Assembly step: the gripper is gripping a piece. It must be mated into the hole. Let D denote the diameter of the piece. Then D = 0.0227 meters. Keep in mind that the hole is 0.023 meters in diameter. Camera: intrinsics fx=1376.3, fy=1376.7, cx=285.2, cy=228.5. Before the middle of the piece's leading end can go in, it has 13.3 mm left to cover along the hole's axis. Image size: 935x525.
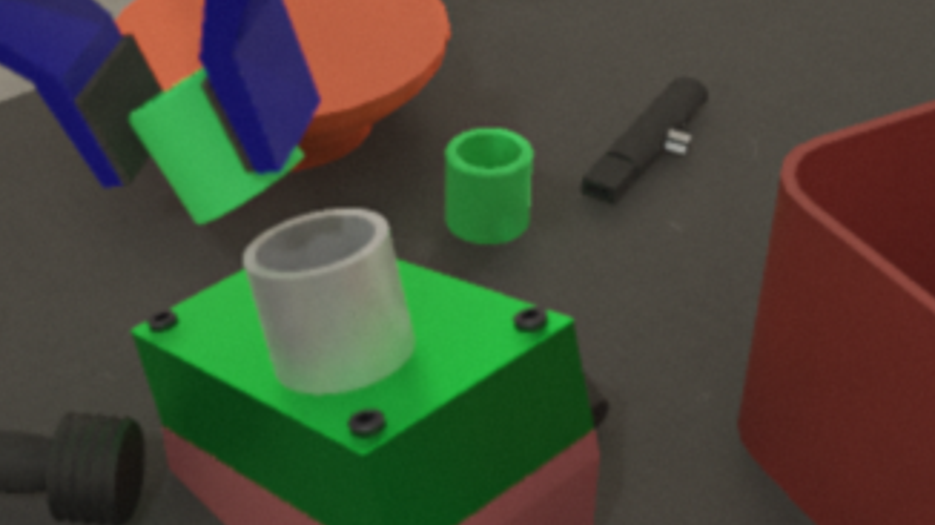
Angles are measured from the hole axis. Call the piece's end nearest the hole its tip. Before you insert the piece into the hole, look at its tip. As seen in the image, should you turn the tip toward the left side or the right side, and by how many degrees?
The left side, 17.5 degrees

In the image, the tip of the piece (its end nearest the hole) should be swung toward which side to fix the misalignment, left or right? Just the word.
left

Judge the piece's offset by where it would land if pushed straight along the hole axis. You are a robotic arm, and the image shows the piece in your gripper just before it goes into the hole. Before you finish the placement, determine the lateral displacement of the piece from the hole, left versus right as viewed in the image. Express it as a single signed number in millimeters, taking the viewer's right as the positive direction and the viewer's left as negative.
-9.0 mm

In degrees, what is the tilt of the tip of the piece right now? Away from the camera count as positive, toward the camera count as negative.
-13.4°
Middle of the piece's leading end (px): (249, 188)
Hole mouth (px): (315, 242)
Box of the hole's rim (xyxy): [254, 214, 376, 272]
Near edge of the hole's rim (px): (322, 267)
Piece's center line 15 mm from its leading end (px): (204, 119)
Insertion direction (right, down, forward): [0.24, 0.89, 0.39]
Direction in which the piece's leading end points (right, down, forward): [0.54, 0.83, 0.16]
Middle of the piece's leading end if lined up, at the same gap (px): (297, 177)
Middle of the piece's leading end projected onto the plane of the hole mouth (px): (267, 253)
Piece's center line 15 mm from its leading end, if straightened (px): (228, 112)
